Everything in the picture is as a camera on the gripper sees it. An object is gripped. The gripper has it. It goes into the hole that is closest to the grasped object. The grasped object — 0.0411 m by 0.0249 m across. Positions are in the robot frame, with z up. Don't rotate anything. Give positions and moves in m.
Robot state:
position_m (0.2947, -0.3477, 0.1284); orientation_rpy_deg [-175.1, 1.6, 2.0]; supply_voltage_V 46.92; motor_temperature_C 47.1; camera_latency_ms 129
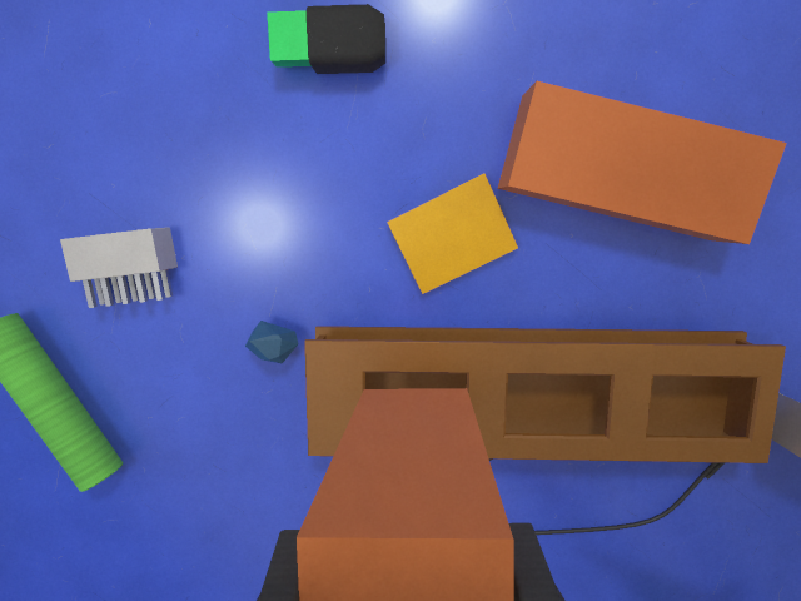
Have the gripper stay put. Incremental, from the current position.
(0.0000, 0.0000, 0.0000)

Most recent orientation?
[-175.1, 1.6, 2.0]
